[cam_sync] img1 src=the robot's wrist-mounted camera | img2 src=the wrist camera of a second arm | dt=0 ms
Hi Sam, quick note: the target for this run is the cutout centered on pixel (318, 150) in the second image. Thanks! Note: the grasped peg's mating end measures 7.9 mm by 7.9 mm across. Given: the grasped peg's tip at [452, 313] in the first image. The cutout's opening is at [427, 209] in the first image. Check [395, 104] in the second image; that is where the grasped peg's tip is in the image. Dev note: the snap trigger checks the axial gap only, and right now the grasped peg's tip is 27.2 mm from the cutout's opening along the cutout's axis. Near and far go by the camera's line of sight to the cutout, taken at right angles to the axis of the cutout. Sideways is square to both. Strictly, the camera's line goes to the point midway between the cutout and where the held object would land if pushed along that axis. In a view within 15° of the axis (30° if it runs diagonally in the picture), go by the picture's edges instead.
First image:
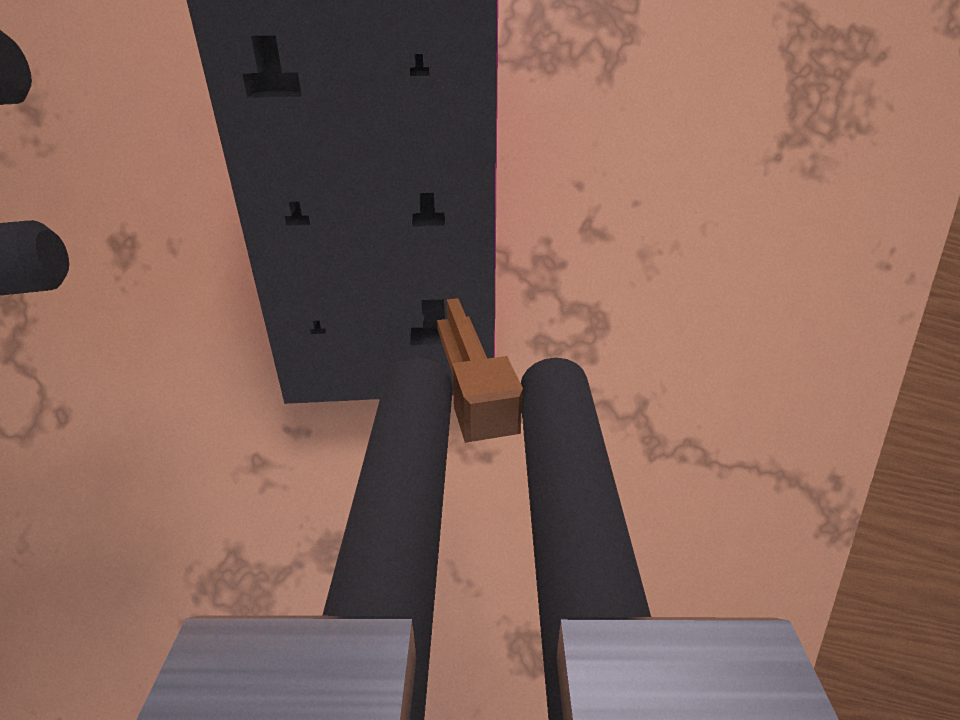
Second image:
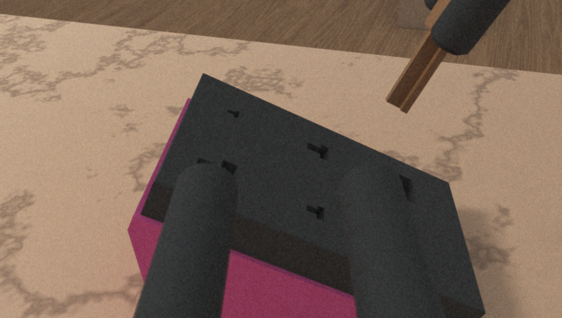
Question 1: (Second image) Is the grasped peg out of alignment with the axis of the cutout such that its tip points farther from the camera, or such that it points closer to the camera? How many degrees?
9° closer
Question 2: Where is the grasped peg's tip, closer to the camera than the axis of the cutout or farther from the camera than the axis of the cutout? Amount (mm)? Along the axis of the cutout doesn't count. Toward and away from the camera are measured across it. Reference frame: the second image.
10.5 mm farther
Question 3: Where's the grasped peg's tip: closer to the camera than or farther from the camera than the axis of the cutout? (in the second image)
Farther
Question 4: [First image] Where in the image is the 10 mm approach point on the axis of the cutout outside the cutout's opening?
[427, 222]
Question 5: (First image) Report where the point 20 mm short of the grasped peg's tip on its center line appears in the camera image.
[470, 358]
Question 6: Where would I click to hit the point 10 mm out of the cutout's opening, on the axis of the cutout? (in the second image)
[330, 130]
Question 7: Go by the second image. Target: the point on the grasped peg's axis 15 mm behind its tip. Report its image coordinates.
[418, 68]
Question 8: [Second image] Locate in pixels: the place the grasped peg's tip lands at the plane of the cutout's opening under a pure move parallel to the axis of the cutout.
[357, 159]
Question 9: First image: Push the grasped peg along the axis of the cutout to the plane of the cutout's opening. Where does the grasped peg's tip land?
[449, 267]
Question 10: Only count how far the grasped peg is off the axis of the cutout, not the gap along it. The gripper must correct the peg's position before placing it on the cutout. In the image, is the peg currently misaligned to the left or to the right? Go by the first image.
To the right
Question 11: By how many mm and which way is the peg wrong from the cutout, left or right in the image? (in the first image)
5.5 mm right
